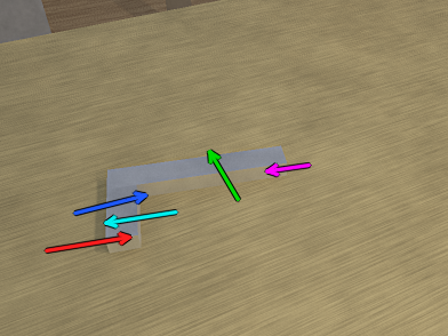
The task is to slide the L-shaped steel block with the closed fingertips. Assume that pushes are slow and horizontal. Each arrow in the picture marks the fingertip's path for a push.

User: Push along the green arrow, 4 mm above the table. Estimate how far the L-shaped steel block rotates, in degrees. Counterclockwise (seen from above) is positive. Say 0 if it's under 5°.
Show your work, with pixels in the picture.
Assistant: The push goes from (238, 199) to (210, 152).
In the picture, it goes mostly up.
The center of mass is at (180, 183).
The push's line passes right of the center of mass.
Pushing up, right of the center of mass, turns it counterclockwise.
Answer: 36
